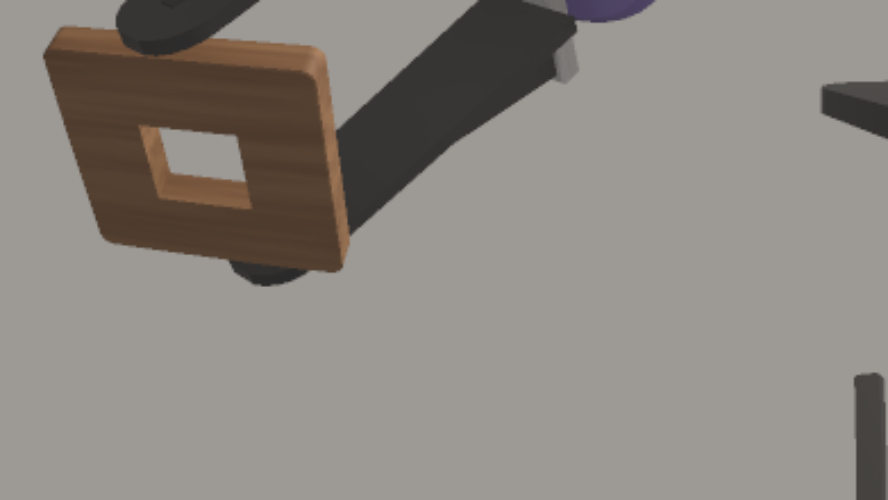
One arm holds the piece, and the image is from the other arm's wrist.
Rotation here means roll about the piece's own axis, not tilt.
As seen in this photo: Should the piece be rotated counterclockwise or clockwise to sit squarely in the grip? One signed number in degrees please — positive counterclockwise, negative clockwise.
+10.7
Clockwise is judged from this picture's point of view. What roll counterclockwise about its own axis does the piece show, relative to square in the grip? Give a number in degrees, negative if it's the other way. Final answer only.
-10.7
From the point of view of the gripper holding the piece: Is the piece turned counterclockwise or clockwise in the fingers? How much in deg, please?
10.7° counterclockwise
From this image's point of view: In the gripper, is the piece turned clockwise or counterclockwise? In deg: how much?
10.7° clockwise
